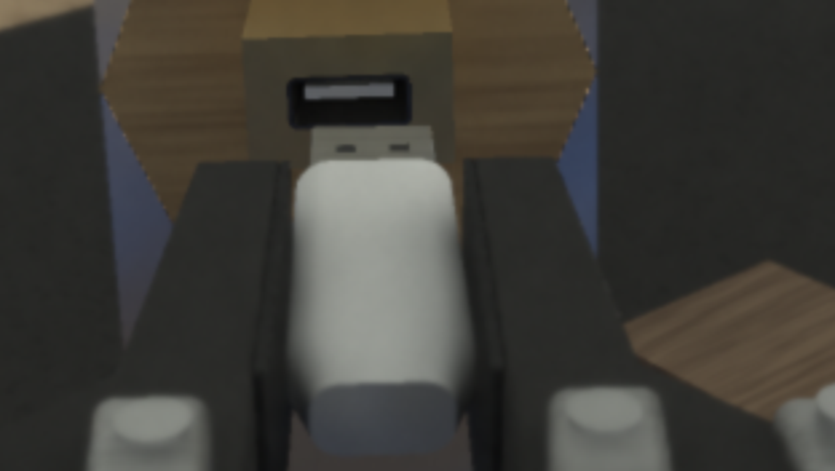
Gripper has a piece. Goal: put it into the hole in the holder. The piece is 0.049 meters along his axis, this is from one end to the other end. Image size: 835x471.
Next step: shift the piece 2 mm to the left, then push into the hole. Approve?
Yes. It's already straight, so go ahead.
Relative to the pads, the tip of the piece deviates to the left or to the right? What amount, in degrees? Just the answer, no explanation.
0.9° left
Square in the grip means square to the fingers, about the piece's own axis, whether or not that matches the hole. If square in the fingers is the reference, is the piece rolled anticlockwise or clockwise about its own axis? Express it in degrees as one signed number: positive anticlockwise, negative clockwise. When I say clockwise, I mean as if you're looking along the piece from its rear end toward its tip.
0.0
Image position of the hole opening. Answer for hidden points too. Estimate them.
(349, 101)
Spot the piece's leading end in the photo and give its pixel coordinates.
(371, 146)
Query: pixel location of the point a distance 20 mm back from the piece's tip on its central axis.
(375, 236)
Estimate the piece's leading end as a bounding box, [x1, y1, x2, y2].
[311, 124, 431, 167]
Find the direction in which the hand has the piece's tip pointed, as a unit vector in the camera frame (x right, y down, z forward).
[-0.06, -0.30, 0.95]
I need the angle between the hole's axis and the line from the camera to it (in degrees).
20.2
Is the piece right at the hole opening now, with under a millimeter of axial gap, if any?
no
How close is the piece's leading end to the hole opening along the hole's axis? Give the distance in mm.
13 mm
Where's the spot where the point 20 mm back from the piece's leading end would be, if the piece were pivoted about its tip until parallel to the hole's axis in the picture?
(371, 230)
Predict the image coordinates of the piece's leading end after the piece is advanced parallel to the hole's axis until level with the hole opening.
(371, 101)
